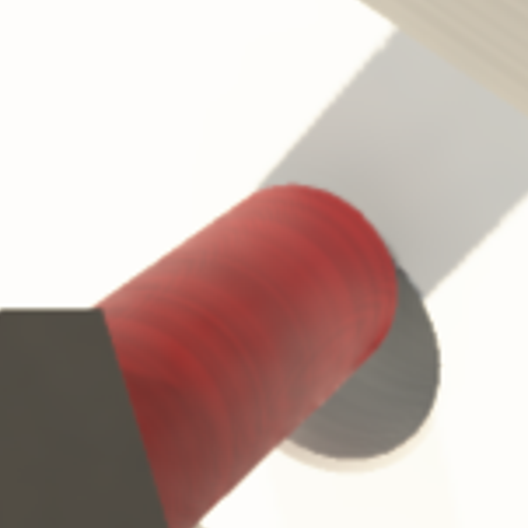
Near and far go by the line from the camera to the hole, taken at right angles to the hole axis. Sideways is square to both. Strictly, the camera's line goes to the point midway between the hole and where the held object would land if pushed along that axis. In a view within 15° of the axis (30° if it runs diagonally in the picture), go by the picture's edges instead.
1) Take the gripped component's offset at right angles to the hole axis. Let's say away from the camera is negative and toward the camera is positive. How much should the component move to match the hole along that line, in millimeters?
-3.1 mm
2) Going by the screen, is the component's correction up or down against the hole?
The correction is down on the screen.
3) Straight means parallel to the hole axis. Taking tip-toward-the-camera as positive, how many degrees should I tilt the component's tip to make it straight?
8 degrees
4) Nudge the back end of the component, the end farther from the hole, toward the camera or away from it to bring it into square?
Away from it
